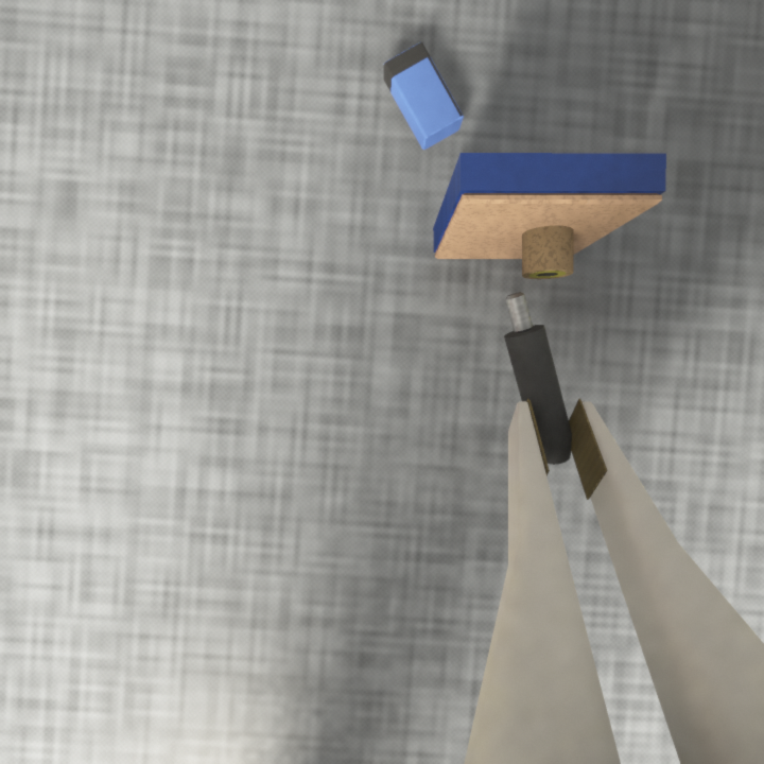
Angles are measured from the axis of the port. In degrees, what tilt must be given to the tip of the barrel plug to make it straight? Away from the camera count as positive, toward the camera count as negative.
+16°

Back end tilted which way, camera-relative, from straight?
Away from the camera.

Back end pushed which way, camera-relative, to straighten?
Toward the camera.

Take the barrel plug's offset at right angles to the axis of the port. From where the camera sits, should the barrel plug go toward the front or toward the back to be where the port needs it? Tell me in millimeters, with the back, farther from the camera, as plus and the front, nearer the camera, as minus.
+8 mm

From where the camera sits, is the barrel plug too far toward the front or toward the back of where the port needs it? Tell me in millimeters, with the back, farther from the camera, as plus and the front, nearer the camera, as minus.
-8 mm

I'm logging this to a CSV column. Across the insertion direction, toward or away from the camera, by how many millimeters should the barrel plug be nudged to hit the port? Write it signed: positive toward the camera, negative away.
-8

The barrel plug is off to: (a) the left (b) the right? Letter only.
a

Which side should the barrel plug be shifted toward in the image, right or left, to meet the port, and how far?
Right, 9 mm

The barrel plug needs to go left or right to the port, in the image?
Right

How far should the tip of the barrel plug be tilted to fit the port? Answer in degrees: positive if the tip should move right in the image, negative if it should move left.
+14°

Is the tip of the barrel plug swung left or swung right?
It's swung left.
